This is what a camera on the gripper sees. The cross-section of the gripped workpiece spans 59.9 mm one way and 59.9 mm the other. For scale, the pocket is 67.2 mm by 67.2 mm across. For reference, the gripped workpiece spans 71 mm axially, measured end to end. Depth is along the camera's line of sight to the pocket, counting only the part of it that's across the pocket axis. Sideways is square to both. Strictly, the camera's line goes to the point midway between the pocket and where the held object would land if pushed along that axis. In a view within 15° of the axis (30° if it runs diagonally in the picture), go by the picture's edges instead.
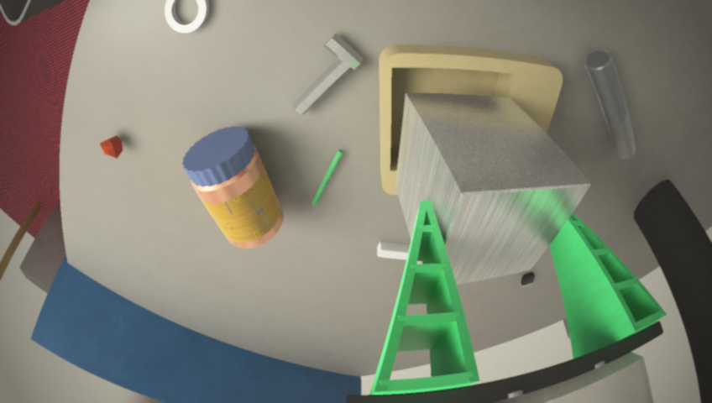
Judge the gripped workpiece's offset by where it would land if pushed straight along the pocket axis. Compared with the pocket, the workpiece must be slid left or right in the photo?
Right
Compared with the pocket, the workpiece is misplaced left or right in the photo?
Left
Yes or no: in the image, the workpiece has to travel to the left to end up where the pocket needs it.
No
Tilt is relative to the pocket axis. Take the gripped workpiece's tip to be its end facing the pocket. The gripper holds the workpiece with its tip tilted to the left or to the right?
The tip is tilted to the left.
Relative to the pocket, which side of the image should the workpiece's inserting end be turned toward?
Right
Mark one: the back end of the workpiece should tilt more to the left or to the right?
left
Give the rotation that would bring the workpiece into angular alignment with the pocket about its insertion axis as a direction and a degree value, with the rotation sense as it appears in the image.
anticlockwise 3 deg
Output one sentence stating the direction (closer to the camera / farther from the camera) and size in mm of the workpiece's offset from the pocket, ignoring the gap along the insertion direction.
The workpiece is 6.4 mm farther from the camera.
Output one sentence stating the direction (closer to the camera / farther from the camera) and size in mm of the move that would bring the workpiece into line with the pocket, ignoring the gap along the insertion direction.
Move it 6.4 mm closer to the camera.
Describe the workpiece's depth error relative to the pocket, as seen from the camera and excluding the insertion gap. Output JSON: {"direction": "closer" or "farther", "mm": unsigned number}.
{"direction": "farther", "mm": 6.4}
